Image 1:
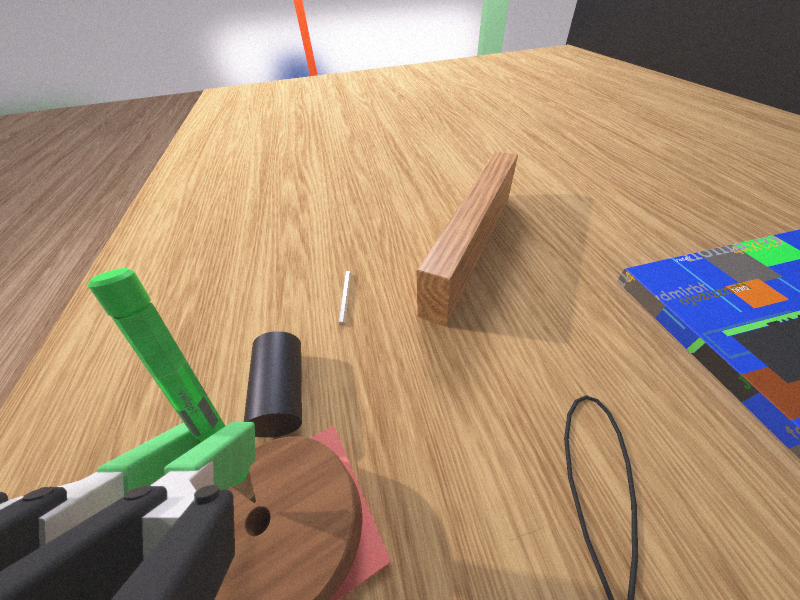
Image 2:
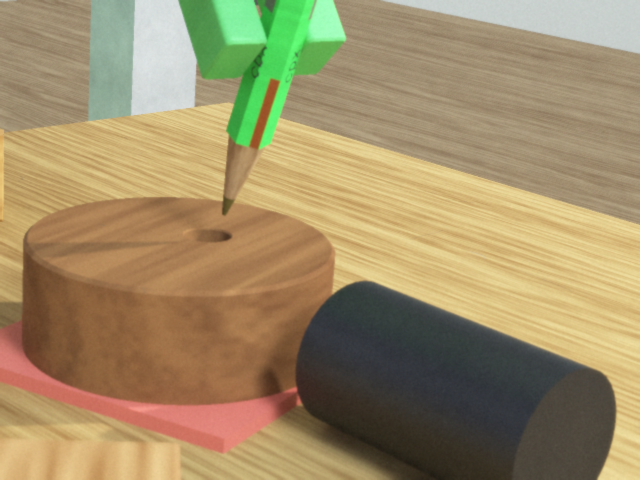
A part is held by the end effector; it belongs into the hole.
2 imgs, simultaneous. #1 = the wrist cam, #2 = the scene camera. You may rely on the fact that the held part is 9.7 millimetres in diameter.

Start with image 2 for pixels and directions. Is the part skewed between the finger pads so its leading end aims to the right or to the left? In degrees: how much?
left, 4 degrees

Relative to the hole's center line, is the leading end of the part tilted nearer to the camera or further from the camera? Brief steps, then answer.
If it were straight, the part would be seen about 73° from end-on
It's seen about 60° from end-on
Its back end leans 73 - 60 = 13° nearer to the camera, so its leading end points further from the camera
=> further

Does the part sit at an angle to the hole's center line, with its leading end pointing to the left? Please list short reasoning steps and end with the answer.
Leading end at (223, 214)
30 mm back along its center line: (262, 92)
If it were straight, that would be at (231, 76)
The difference has a component of 31.3 px to the right
At about 4.88 px/mm, that's 31.3 / 4.88 = 6.4 mm
Its back end leans asin(6.4 / 30) = 12° that way, so its leading end points to the left
=> yes

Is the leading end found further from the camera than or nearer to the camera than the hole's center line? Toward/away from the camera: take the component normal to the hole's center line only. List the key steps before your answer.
Image 2: leading end at (223, 214), hole at (207, 234)
Image 1: leading end at (254, 501), hole at (257, 521)
Let g be the gap along the axis, d the offset away from image 2's camera, and s the offset to the right in image 2
s ≈ 3.3 mm
In image 2 it looks 4.5 mm out along the axis: 0.95 g + 0.3 d = 4.5
In image 1 it looks -5.4 mm across the axis (down is positive): 0.98 d - 0.21 s = -5.4
Solving: g = 6.3 mm, d = -4.8 mm
=> nearer
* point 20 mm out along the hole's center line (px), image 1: (236, 512)
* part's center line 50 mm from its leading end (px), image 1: (202, 420)
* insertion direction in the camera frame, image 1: [0.05, 0.67, 0.74]
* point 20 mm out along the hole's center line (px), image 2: (212, 145)
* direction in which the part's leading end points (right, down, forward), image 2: [-0.29, 0.82, 0.49]
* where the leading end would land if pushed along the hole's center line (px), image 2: (222, 242)
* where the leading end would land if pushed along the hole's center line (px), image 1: (260, 504)

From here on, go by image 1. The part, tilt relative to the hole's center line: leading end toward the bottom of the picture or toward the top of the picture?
down

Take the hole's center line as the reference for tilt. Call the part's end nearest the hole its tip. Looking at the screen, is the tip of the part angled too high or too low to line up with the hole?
Too low
